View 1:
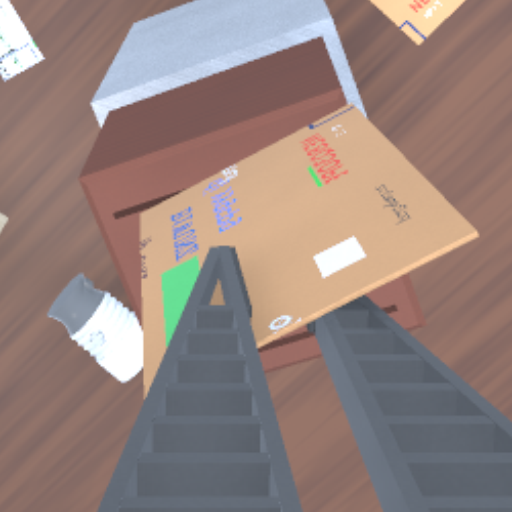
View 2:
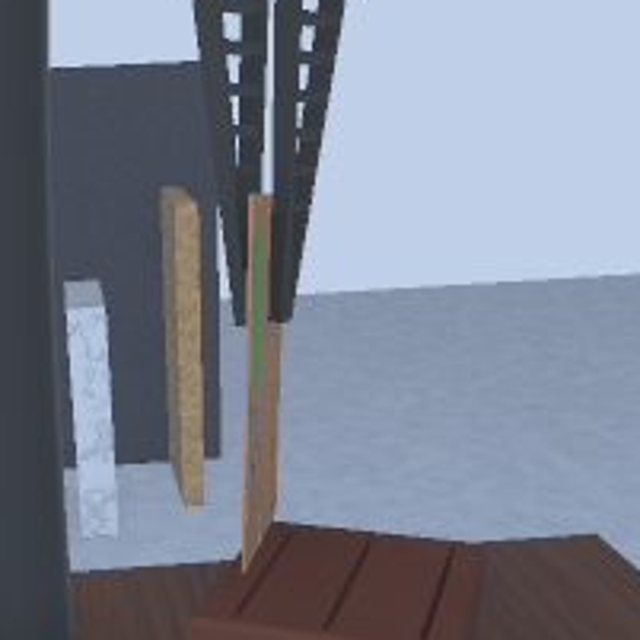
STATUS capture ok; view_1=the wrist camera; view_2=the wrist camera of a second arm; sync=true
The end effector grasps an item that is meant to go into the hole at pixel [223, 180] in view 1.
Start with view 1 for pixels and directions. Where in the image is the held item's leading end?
(245, 160)
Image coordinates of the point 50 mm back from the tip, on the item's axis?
(275, 235)
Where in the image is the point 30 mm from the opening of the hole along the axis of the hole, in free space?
(220, 228)
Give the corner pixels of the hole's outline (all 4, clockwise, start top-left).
(115, 212), (332, 139), (335, 146), (117, 218)
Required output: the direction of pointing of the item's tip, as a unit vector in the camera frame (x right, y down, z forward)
[0.00, -0.19, 0.98]
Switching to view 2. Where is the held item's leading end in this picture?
(260, 540)
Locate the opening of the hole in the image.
(267, 568)
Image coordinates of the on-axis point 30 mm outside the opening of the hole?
(268, 457)
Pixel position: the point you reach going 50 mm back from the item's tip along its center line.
(265, 347)
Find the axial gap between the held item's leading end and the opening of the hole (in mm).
4.3 mm
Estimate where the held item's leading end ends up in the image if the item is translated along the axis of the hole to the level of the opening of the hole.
(260, 555)
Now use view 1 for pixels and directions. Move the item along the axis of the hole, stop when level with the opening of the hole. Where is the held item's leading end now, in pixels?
(245, 154)
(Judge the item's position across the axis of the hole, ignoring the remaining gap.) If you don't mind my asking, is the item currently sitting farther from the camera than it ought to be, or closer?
closer
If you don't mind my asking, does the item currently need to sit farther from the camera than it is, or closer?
farther
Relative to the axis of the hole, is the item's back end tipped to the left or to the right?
right
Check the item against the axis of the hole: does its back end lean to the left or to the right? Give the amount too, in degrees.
right, 6 degrees
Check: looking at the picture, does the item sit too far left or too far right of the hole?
Too far right
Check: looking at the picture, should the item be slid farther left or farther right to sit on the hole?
Farther left
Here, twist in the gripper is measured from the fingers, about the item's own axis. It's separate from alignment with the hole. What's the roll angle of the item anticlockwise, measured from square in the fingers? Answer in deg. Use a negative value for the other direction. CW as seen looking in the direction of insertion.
29
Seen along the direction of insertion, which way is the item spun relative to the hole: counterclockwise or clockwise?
It's spun counterclockwise.
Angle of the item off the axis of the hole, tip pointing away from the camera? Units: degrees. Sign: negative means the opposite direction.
3
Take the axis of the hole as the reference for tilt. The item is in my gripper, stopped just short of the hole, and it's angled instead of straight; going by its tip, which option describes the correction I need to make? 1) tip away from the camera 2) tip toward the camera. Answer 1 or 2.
2
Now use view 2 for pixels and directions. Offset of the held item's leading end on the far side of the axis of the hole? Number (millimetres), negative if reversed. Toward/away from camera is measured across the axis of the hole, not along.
7.8
